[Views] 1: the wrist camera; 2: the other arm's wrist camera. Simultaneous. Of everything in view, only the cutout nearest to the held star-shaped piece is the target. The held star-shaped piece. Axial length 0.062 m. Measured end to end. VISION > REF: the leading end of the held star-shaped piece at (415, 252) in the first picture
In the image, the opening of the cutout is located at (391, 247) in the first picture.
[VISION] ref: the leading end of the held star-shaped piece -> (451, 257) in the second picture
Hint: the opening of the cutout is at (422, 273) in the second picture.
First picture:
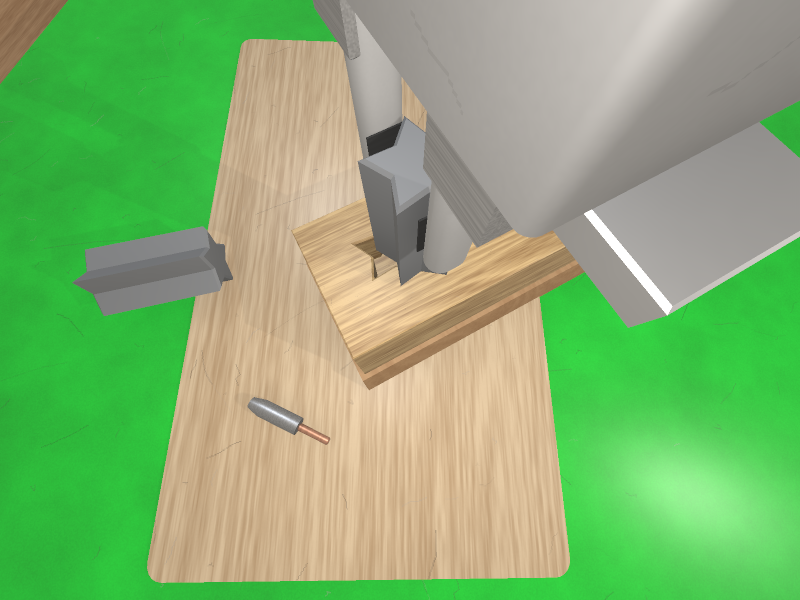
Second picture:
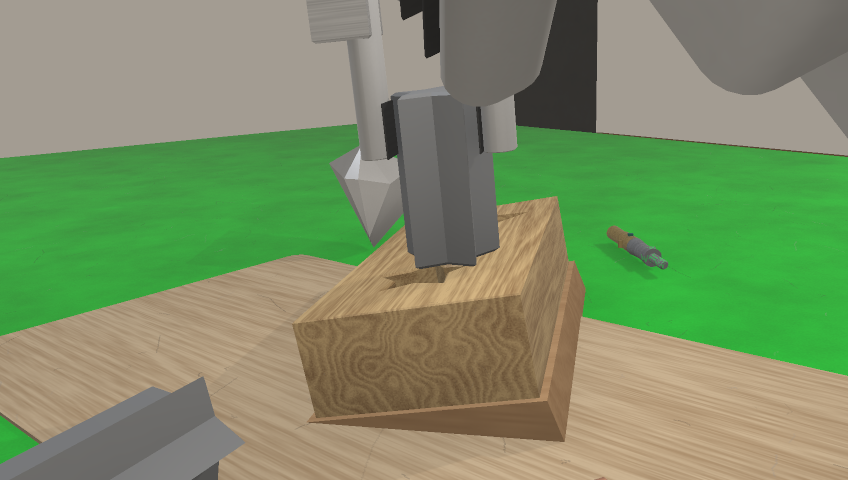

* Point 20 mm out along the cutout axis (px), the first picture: (388, 221)
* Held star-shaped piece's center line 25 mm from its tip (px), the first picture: (416, 226)
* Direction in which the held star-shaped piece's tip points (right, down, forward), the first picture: [0.02, 0.29, 0.96]
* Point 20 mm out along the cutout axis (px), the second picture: (411, 221)
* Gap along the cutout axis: 3 mm
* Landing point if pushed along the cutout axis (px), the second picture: (453, 264)
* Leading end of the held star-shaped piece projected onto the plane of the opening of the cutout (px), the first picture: (415, 255)
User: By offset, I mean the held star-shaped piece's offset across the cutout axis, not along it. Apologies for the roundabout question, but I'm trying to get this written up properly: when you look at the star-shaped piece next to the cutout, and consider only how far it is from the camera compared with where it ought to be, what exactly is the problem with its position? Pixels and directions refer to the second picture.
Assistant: It's too far from the camera
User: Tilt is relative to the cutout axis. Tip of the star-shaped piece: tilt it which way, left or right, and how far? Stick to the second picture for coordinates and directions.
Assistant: 6° to the right
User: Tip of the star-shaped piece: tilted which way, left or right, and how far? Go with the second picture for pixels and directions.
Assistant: 6° to the left
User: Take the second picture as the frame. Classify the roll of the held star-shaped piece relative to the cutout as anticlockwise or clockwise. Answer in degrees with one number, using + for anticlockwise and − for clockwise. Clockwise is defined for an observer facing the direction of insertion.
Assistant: +4
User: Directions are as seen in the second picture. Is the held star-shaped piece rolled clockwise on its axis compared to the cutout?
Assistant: No
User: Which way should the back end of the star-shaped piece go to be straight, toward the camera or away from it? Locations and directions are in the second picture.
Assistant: Away from the camera, by 4°.
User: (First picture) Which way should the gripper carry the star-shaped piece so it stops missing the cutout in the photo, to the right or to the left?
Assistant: It should carry it to the left.
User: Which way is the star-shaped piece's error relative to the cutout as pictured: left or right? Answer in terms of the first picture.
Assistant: Right
